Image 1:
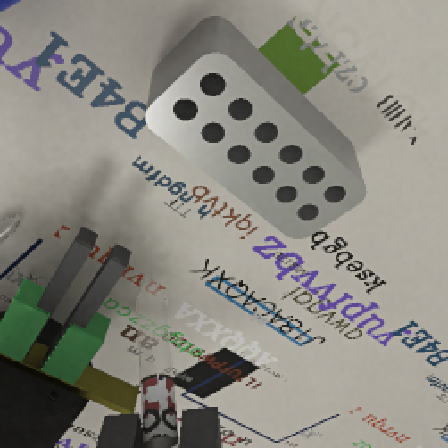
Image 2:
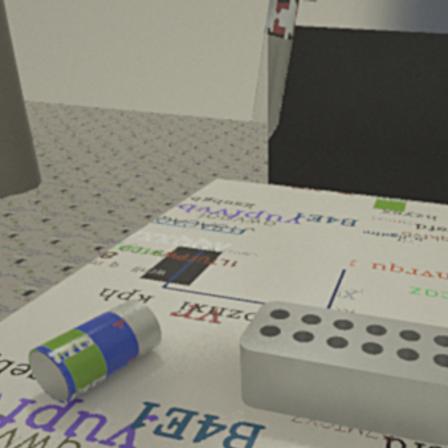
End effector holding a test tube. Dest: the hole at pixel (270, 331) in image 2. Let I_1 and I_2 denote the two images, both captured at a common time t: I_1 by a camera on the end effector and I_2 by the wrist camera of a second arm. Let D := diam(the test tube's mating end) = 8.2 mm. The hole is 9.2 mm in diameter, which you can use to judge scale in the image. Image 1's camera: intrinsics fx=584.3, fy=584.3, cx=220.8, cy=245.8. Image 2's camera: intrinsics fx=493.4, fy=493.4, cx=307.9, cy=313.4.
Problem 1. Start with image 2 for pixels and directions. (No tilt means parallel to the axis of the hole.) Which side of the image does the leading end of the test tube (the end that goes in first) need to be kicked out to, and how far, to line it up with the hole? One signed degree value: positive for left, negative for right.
-9°
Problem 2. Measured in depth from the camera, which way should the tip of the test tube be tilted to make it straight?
Toward the camera
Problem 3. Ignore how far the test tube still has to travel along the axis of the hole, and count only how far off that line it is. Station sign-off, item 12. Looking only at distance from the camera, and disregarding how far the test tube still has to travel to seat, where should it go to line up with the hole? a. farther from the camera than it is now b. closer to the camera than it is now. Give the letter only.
a
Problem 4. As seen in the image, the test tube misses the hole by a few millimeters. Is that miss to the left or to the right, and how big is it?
To the left, 3.5 mm
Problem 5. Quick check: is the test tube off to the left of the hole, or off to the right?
It's off to the left.
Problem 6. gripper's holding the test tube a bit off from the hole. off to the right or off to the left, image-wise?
to the left
